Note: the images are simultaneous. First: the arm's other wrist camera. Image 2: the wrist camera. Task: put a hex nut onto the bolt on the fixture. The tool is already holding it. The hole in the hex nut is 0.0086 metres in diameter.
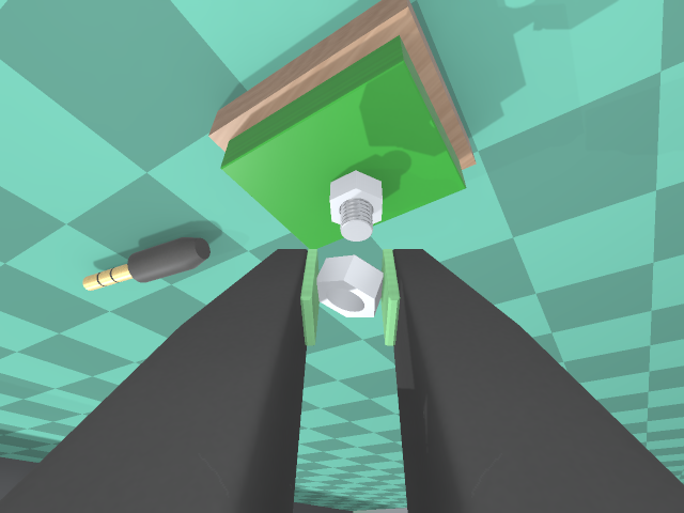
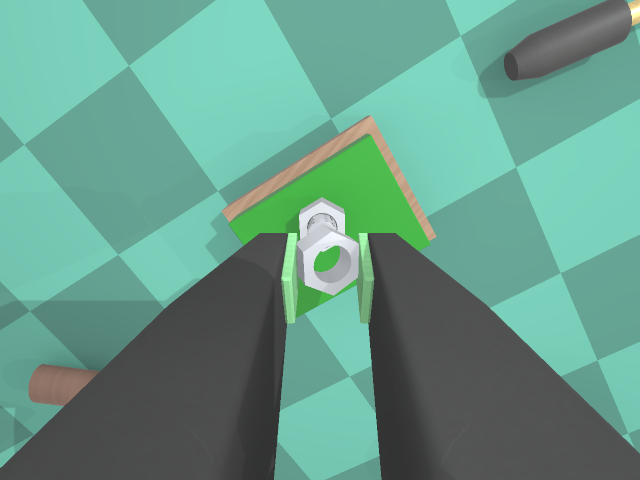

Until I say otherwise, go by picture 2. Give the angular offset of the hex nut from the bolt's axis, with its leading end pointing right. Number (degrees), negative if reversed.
-19

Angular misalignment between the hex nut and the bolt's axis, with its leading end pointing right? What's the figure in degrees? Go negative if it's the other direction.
-19

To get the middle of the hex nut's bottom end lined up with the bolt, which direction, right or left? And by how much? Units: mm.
left, 0.4 mm

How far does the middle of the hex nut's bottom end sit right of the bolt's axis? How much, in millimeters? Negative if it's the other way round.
+0.4

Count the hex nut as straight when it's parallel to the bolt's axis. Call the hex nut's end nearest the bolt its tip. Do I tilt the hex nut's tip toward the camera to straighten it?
Yes.

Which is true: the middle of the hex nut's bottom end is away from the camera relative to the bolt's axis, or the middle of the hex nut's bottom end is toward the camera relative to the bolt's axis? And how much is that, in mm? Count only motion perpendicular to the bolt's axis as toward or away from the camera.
away, 0.5 mm

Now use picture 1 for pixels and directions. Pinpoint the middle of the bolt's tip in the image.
(356, 231)

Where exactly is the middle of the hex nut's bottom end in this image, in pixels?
(355, 274)

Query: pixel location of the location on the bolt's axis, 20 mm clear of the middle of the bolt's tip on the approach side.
(357, 303)

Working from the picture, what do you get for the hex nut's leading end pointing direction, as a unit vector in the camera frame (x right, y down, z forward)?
[0.33, -0.77, 0.55]

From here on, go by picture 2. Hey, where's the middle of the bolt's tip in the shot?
(321, 235)

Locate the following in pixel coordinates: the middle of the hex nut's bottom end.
(322, 254)

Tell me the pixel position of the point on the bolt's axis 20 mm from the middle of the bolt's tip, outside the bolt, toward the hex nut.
(320, 264)

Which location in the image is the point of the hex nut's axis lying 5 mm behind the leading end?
(330, 261)

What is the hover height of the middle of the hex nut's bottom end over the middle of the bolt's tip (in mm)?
13.0 mm

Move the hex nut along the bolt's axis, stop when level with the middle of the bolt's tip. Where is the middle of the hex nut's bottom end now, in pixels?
(323, 237)

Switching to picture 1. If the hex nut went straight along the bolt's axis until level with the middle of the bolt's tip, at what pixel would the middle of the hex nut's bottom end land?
(355, 230)

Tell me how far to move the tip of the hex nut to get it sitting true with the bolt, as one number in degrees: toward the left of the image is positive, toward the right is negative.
19°

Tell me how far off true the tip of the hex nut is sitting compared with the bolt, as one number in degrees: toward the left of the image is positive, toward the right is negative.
-19°

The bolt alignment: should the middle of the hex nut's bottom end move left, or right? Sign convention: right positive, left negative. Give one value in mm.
+0.4
